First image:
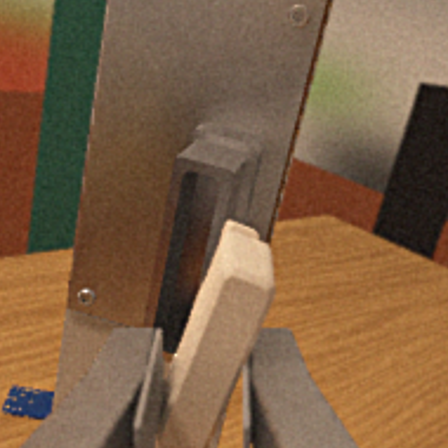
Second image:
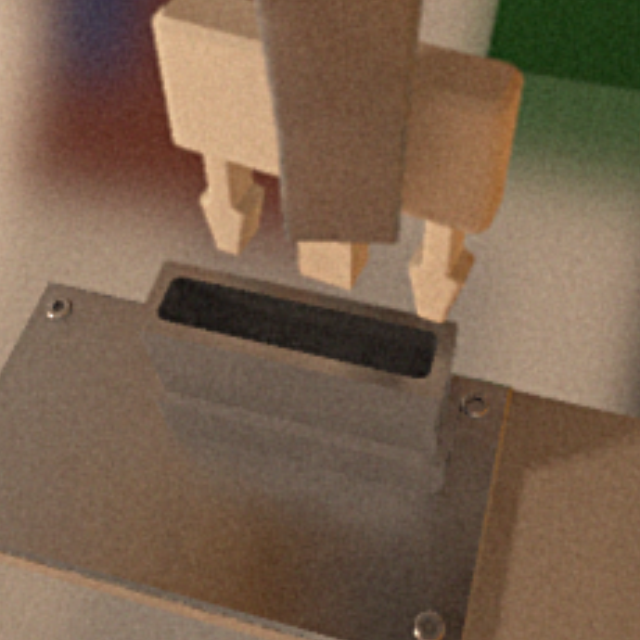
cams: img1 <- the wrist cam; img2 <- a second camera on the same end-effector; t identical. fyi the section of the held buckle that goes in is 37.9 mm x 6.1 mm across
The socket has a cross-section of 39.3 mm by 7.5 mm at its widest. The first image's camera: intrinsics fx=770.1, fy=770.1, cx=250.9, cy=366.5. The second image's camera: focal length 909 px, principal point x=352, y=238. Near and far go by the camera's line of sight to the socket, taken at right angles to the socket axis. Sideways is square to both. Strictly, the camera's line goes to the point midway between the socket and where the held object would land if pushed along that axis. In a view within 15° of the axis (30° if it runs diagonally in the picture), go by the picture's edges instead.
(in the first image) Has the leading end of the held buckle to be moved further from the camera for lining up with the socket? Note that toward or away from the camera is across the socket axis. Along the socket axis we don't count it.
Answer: No

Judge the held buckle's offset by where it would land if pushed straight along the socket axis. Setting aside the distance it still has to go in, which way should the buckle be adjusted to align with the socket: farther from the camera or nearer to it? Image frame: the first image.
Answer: Nearer

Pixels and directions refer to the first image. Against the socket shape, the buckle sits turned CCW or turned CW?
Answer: CW

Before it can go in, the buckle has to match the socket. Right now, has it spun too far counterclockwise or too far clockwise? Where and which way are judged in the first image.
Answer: clockwise

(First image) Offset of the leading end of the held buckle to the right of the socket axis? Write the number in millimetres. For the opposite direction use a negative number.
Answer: 8

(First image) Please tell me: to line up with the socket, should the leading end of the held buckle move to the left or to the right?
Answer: Left

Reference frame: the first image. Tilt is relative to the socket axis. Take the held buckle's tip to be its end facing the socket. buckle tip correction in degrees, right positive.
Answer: 8

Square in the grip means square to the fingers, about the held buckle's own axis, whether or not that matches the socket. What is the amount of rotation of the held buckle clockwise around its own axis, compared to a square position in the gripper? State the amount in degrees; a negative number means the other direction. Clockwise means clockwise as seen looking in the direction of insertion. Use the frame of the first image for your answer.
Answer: 21
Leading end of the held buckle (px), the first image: x=211, y=301
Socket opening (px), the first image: x=183, y=268
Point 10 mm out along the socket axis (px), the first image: x=172, y=284
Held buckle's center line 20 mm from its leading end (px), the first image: x=207, y=344
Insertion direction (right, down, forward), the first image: [0.14, -0.43, 0.89]
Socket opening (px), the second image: x=295, y=325
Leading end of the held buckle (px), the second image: x=334, y=269
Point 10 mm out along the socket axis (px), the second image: x=289, y=287
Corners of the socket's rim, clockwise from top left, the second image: x=173, y=274, x=440, y=333, x=428, y=381, x=153, y=318
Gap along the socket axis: 4 mm
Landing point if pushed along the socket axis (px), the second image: x=335, y=285
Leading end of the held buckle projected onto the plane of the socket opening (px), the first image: x=215, y=294
